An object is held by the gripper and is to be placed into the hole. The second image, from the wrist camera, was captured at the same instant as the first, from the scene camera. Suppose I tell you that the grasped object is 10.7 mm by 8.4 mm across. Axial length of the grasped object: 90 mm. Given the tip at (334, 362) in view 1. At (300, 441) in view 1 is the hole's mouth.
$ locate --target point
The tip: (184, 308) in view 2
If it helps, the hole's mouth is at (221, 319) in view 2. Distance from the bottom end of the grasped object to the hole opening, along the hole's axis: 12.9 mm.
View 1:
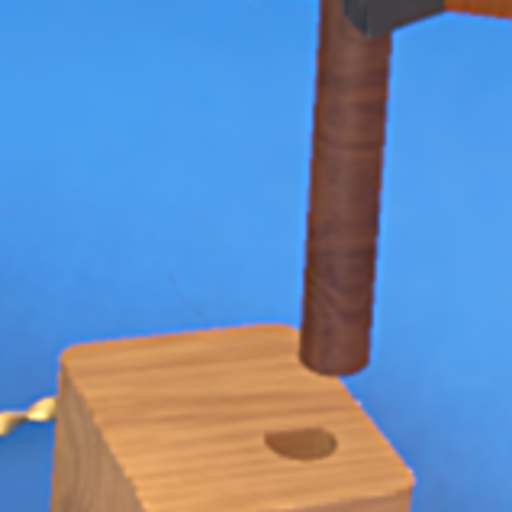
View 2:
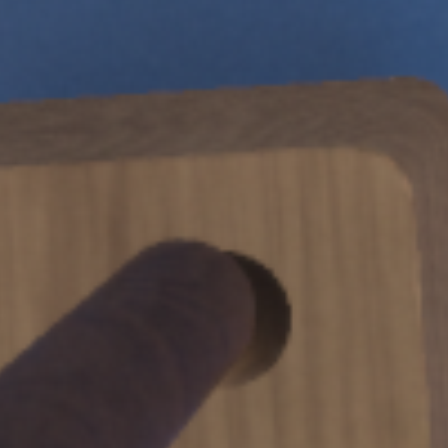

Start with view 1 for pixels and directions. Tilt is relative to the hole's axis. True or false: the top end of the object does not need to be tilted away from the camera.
True
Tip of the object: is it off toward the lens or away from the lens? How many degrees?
Toward the lens, 2°
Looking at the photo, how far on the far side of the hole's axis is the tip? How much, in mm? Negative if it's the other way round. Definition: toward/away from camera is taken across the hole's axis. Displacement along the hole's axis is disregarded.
1.6
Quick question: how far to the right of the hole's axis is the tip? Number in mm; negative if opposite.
3.7
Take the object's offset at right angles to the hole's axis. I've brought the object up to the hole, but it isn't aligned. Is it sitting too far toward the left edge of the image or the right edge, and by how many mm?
The right edge, 3.7 mm
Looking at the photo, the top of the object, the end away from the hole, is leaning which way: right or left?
left
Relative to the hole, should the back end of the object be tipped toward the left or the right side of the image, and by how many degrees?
Toward the right side, 3 degrees
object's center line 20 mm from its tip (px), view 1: (342, 238)
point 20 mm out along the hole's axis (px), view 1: (313, 322)
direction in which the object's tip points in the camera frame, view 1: [-0.05, 0.94, 0.33]
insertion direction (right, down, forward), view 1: [-0.09, 0.93, 0.36]
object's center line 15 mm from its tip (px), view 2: (126, 369)
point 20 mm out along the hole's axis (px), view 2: (165, 389)
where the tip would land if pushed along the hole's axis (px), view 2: (219, 269)
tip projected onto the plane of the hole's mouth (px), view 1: (325, 438)
